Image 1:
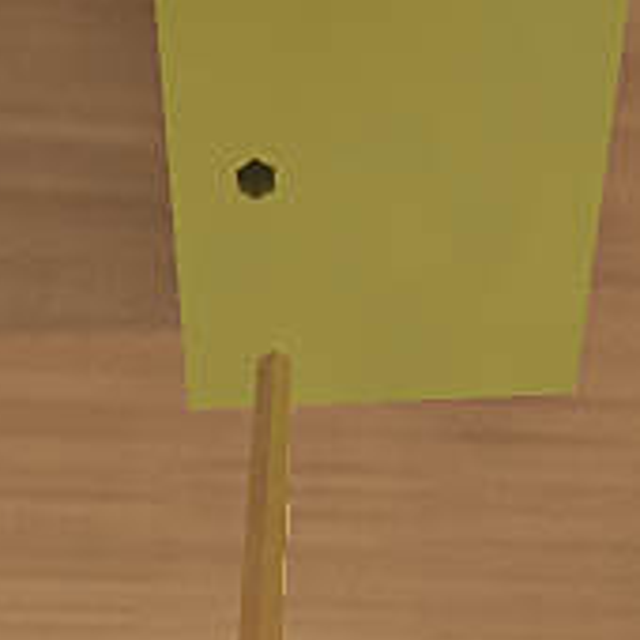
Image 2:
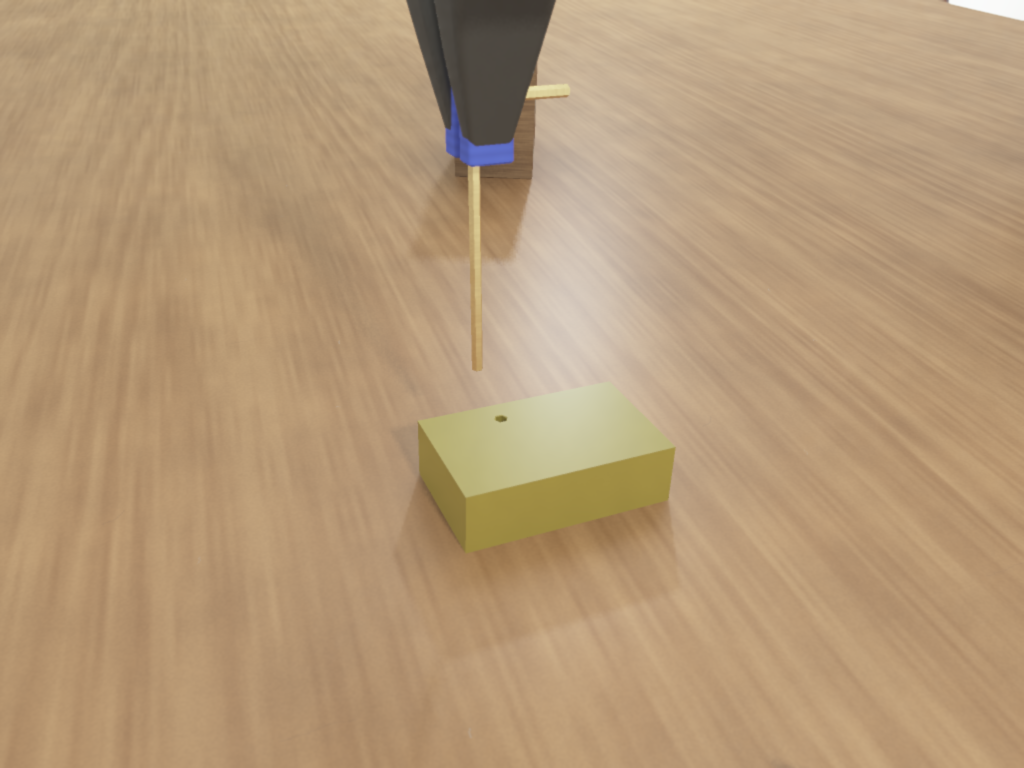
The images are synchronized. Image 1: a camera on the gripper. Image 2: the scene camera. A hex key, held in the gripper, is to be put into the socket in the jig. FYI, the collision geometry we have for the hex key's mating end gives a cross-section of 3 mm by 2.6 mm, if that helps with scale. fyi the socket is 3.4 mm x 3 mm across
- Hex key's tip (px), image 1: (275,366)
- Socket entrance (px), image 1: (256,180)
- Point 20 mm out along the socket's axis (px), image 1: (268,299)
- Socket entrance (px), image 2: (500,418)
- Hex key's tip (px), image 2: (477,369)
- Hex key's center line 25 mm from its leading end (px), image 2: (475,277)
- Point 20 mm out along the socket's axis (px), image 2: (502,353)
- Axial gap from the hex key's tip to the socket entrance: 17.0 mm
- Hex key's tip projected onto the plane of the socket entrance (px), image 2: (476,424)
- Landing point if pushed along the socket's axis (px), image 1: (264,262)
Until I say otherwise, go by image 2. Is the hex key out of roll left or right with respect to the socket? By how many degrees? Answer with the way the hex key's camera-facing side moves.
0.0°
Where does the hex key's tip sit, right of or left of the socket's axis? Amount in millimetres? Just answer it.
6.4 mm left
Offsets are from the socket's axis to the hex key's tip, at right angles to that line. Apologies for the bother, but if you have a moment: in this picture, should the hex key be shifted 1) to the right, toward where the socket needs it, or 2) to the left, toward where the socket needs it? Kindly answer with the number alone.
1
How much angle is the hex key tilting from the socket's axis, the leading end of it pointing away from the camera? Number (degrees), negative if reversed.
-4.4
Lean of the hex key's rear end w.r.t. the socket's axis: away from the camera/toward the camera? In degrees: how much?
4.4° away
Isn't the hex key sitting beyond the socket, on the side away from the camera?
No
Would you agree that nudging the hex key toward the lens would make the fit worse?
Yes
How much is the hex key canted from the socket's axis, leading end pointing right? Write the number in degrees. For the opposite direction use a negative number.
1.3
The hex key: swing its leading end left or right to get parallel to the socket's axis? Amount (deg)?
1.3° left
